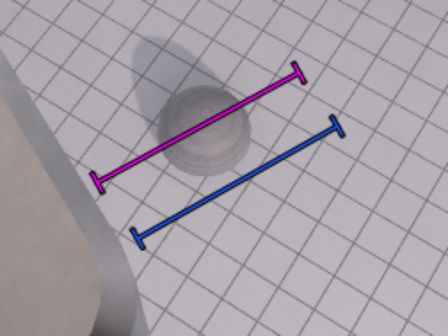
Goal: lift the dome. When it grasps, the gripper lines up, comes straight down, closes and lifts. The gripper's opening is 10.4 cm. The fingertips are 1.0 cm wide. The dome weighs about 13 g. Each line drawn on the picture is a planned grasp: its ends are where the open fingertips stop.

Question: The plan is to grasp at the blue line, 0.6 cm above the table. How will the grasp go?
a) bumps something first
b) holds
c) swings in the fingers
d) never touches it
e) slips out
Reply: d
